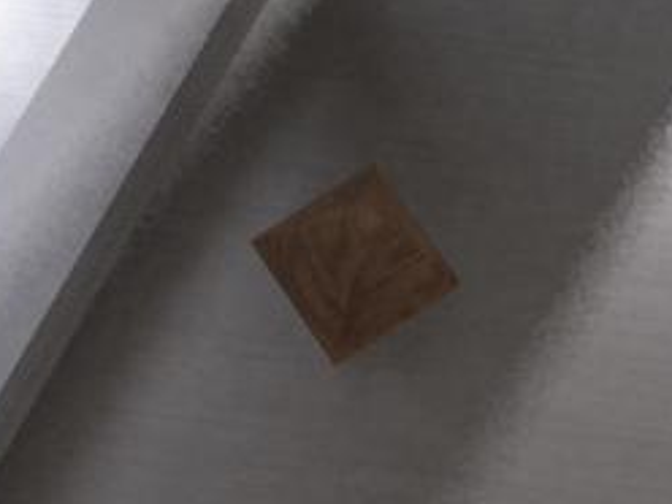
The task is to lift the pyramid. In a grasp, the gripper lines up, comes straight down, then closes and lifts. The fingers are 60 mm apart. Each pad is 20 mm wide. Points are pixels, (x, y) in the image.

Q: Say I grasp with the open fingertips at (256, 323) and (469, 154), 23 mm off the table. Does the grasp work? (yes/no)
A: yes
